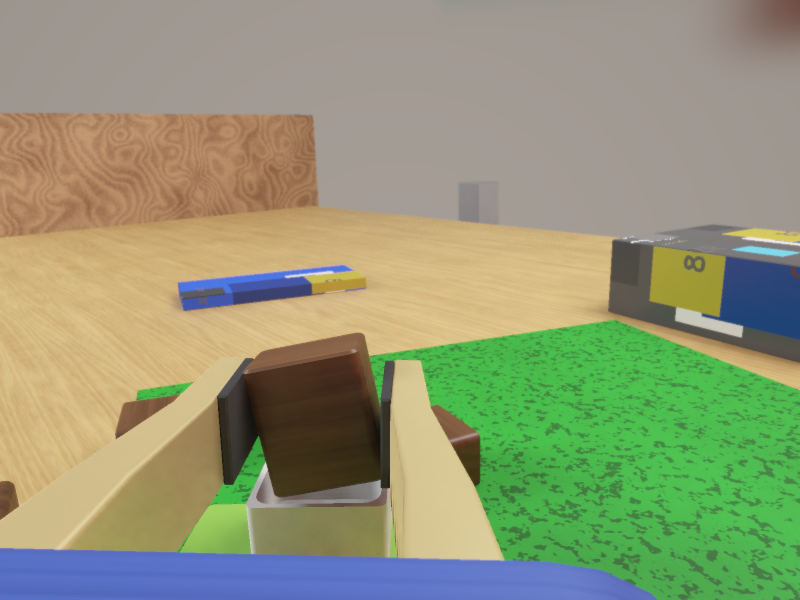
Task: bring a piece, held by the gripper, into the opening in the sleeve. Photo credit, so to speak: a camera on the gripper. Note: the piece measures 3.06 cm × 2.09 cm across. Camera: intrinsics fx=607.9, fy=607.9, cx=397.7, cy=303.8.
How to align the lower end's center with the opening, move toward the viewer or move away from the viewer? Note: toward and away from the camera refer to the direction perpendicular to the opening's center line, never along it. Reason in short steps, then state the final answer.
Lower end at (334, 472), opening at (322, 478)
Gap along the axis ≈ 4.9 mm
Pushed straight in, it lands at (335, 488)
Its miss has a component of 10.6 px toward the viewer
Scale that way ≈ 1.88 px/mm
Offset = 10.6 / 1.88 = 5.6 mm
So: away
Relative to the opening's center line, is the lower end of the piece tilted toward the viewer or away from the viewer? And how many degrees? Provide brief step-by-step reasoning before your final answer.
Lower end at (334, 472)
30 mm back along its center line: (310, 369)
If it were straight, that would be at (328, 370)
The difference has a component of 3.8 px away from the viewer
At about 1.33 px/mm, that's 3.8 / 1.33 = 2.9 mm
Its rear end leans asin(2.9 / 30) = 6° that way, so its lower end points toward the viewer
So: 6° toward
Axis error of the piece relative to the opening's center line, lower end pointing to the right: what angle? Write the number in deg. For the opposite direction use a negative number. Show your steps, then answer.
Lower end at (334, 472)
30 mm back along its center line: (310, 369)
If it were straight, that would be at (328, 370)
The difference has a component of 18.1 px to the left
At about 3.8 px/mm, that's 18.1 / 3.8 = 4.8 mm
Its rear end leans asin(4.8 / 30) = 9° that way, so its lower end points to the right
So: 9
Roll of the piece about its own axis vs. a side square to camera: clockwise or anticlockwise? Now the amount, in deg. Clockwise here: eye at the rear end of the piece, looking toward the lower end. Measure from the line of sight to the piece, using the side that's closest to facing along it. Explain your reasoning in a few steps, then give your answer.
Across its lower end, its midline runs from (284, 481) to (386, 463)
Square to the camera, that would run from (282, 487) to (385, 458)
So it's rolled about 14° clockwise
So: 14° clockwise
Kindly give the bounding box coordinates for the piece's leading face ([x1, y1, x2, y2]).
[276, 448, 387, 498]
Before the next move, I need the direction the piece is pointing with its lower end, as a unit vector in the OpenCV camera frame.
[0.20, 0.96, 0.18]
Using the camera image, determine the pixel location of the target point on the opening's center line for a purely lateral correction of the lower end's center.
(321, 463)
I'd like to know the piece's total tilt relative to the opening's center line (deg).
11
